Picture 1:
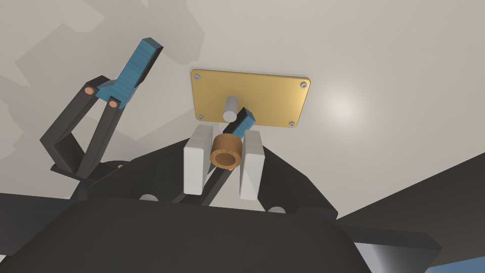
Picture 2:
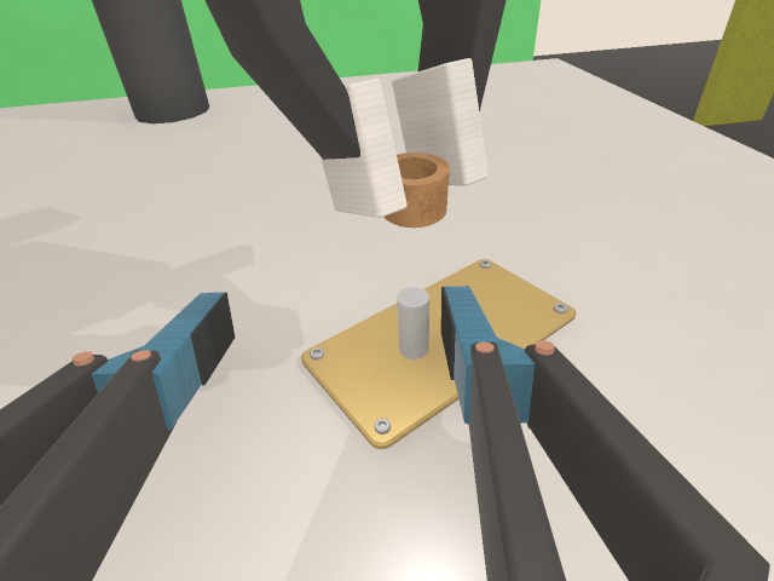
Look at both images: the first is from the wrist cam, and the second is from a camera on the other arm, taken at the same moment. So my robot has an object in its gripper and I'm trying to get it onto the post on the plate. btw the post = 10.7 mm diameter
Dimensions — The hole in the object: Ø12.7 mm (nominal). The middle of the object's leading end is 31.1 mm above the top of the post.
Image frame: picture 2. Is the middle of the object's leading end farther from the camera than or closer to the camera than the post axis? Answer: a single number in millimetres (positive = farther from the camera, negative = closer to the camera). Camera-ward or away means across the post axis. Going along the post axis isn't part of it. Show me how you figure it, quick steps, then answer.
Picture 2: leading end at [413, 210], post at [413, 297]
Picture 1: leading end at [228, 143], post at [229, 116]
Let g be the gap along the axis, d the offset away from picture 2's camera, and s the offset to the right in picture 2
s ≈ 0.6 mm
In picture 2 it looks 25.4 mm out along the axis: 0.78 g + 0.62 d = 25.4
In picture 1 it looks 17.4 mm out along the axis: 0.59 g - 0.67 d + 0.45 s = 17.4
Solving: g = 31.1 mm, d = 1.8 mm
Answer: 1.8
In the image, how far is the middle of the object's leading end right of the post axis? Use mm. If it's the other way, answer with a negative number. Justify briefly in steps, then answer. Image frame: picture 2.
Leading end at [413, 210], post at [413, 297]
Gap along the axis ≈ 31.1 mm
Pushed straight on, it lands at [414, 293]
Its miss has a component of 1.7 px right
Scale that way ≈ 3.02 px/mm
Offset = 1.7 / 3.02 = 0.6 mm
Answer: 0.6
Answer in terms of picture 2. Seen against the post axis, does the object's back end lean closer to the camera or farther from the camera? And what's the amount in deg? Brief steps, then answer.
Leading end at [413, 210]
10 mm back along its center line: [414, 178]
If it were straight, that would be at [413, 177]
The difference has a component of 1.0 px closer to the camera
At about 1.52 px/mm, that's 1.0 / 1.52 = 0.7 mm
Its back end leans asin(0.7 / 10) = 4° that way, so its leading end points farther from the camera
Answer: Closer, 4°
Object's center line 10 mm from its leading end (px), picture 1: [226, 155]
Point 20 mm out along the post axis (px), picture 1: [227, 133]
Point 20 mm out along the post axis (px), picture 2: [412, 245]
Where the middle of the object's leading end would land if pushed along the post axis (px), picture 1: [231, 115]
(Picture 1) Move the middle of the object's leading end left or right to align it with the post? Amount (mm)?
Left, 1.5 mm
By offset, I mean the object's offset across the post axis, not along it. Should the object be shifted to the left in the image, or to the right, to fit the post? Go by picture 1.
It should be shifted to the left.
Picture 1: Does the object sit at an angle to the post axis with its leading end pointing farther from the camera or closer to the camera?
Closer
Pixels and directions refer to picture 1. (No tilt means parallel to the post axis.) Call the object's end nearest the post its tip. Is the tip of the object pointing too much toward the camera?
Yes
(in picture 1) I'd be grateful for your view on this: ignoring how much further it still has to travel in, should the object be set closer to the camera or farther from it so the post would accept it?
farther
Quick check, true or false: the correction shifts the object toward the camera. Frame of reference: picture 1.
False
